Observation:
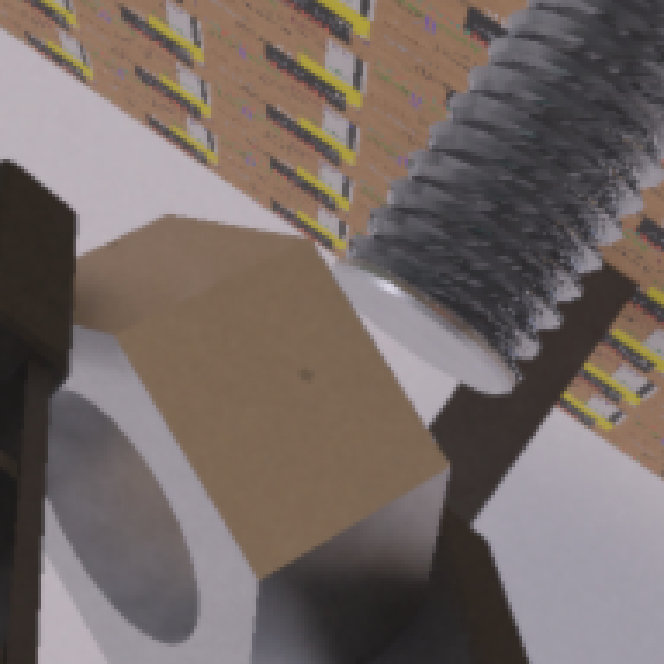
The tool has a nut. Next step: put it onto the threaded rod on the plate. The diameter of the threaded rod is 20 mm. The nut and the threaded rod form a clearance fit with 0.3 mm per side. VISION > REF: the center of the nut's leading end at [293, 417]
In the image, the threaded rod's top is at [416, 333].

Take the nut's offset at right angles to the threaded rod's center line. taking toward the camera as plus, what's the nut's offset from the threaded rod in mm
+23 mm
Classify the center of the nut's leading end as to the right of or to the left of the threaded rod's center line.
Left
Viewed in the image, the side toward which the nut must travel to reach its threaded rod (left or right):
Right
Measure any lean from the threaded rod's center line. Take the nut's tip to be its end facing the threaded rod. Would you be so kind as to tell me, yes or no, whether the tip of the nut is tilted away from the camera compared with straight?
Yes
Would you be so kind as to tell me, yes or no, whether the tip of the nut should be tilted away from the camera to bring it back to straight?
No
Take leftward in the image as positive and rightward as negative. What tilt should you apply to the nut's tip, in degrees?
22°
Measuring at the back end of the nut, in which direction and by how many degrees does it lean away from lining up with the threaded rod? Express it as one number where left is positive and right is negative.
+22°
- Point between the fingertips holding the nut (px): [207, 412]
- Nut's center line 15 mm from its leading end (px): [134, 505]
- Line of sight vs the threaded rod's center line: 79 degrees
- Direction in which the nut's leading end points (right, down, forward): [0.80, -0.41, 0.44]
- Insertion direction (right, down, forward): [0.59, -0.80, 0.12]
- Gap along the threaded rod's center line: 15 mm
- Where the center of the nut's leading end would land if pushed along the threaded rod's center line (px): [409, 256]
